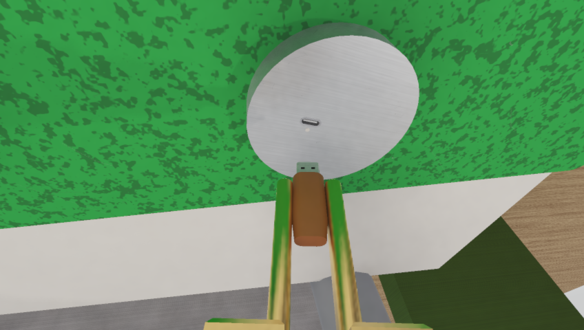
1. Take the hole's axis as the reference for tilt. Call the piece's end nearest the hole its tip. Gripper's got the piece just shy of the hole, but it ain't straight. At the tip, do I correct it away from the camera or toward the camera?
Toward
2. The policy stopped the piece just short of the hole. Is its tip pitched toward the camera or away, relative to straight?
Its tip is pitched away from the camera.
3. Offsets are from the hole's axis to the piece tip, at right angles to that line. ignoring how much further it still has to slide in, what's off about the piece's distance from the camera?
it's too close
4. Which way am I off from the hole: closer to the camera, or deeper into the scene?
Closer to the camera.
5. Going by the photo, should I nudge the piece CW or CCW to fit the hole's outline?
Nudge it 18° CW.
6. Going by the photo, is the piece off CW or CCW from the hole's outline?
It's off 18° CCW.
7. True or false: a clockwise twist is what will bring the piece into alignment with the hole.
True
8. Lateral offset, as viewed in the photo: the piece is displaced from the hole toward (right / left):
Left
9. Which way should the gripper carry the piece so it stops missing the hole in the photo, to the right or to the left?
It should carry it to the right.
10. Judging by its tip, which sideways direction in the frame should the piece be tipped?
Left
